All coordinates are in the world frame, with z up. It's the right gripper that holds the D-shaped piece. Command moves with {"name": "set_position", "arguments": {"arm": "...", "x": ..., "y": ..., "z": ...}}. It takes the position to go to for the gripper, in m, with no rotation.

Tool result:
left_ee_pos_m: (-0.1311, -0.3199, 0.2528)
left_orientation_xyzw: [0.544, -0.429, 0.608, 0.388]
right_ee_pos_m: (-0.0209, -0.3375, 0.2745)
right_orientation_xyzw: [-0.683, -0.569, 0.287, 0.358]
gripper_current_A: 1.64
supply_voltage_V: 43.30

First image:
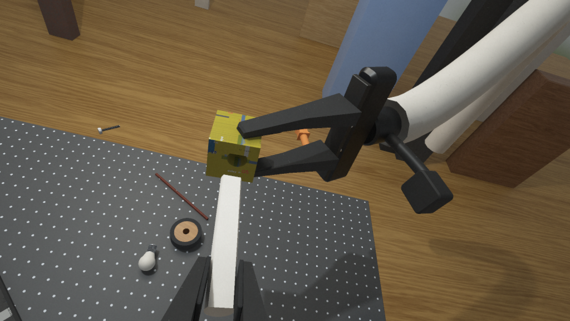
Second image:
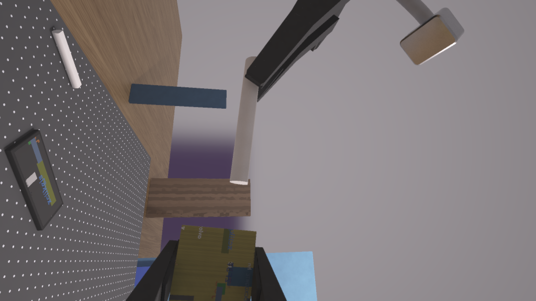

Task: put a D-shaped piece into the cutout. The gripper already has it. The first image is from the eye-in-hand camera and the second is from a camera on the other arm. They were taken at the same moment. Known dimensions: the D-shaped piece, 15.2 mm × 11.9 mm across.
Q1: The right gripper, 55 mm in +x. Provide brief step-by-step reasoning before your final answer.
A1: Now at (-0.0209, -0.3375, 0.2745)
Move by (0.0550, 0.0000, 0.0000)
x: -0.0209 + 0.0550 = 0.0341
y: -0.3375 + 0.0000 = -0.3375
z: 0.2745 + 0.0000 = 0.2745
Answer: {"name": "set_position", "arguments": {"arm": "right", "x": 0.0341, "y": -0.3375, "z": 0.2745}}
